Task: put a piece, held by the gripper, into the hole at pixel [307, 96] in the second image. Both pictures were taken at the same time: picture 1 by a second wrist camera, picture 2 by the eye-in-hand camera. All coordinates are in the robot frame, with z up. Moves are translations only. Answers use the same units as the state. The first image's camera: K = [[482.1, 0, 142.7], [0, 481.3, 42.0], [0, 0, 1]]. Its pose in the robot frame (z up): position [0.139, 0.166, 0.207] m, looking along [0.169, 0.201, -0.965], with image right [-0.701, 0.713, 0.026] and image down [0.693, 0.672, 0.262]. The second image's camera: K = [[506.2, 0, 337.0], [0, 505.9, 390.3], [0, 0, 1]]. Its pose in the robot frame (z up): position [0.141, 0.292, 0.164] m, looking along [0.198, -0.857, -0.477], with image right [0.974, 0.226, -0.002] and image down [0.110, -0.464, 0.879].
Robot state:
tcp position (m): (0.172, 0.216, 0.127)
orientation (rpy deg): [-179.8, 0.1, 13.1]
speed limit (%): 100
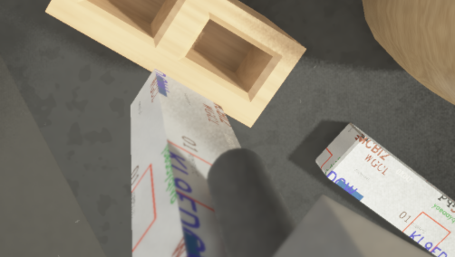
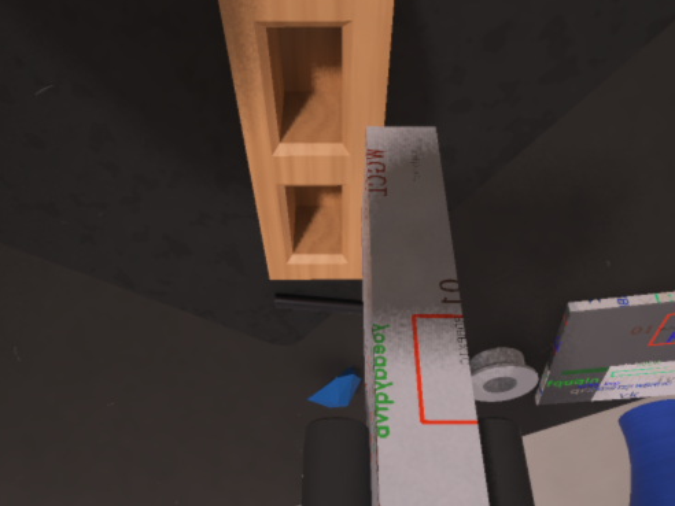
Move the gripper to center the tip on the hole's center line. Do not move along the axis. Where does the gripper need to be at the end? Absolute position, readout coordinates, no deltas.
(0.150, 0.222, 0.127)
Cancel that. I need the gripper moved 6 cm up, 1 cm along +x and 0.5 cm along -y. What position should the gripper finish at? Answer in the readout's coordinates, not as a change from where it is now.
(0.182, 0.211, 0.187)
